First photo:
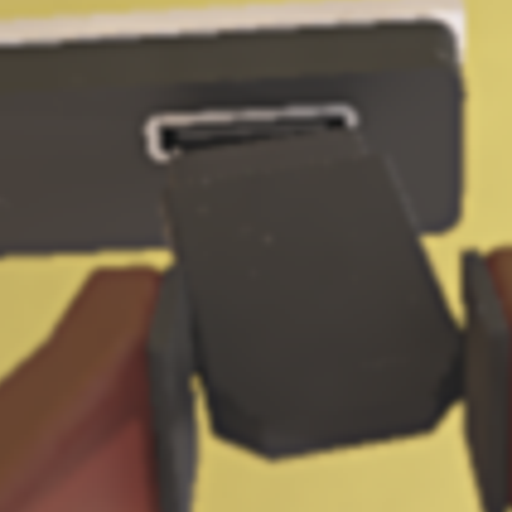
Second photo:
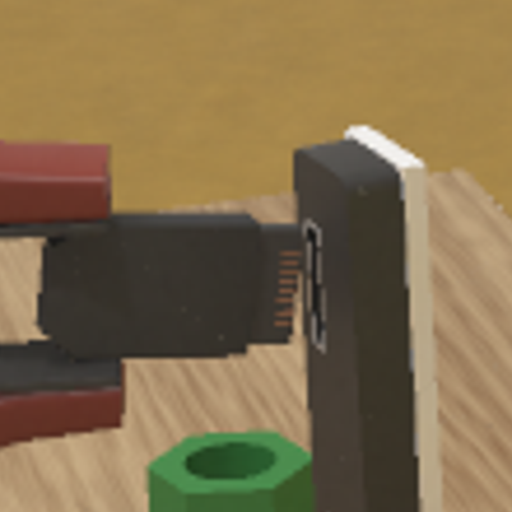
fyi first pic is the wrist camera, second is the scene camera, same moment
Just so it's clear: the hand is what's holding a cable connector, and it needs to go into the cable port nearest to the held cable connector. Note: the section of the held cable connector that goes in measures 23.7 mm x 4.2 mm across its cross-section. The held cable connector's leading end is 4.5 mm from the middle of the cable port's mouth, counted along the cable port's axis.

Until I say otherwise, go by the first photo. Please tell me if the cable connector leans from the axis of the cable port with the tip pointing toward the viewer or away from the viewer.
away
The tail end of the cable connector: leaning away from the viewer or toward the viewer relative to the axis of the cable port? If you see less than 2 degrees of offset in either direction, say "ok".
toward
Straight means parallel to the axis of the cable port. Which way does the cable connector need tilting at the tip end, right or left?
Right
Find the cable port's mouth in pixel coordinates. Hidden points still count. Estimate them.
(251, 133)
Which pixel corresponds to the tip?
(262, 153)
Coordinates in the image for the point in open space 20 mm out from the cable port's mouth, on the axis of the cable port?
(251, 232)
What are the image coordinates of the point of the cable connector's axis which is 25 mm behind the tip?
(300, 274)
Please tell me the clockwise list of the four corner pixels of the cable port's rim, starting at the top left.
(154, 123), (347, 112), (348, 143), (158, 154)
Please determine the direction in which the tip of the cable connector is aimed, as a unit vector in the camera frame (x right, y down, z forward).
[-0.16, -0.63, 0.76]
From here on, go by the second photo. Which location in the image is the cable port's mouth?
(315, 285)
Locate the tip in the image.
(294, 283)
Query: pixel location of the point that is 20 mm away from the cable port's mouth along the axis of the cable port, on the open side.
(220, 305)
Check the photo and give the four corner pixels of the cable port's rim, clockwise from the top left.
(307, 223), (316, 230), (324, 347), (314, 339)
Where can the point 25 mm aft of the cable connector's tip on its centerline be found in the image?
(173, 284)
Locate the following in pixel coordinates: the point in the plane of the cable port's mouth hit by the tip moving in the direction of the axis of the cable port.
(315, 279)
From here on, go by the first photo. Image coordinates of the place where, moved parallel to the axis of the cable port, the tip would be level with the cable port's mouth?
(262, 132)
